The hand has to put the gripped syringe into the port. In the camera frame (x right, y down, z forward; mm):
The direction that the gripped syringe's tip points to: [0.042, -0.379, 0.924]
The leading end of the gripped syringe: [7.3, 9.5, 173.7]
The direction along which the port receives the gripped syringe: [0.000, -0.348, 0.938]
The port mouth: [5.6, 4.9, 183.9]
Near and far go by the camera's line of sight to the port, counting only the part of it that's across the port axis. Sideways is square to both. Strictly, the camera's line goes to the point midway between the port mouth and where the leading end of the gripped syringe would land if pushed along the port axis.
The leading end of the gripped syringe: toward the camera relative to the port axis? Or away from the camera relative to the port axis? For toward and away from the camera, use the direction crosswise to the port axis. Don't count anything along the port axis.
away

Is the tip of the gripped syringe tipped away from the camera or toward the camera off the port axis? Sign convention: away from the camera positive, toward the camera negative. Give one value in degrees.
-2

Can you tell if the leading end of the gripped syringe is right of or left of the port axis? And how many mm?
right, 1.7 mm
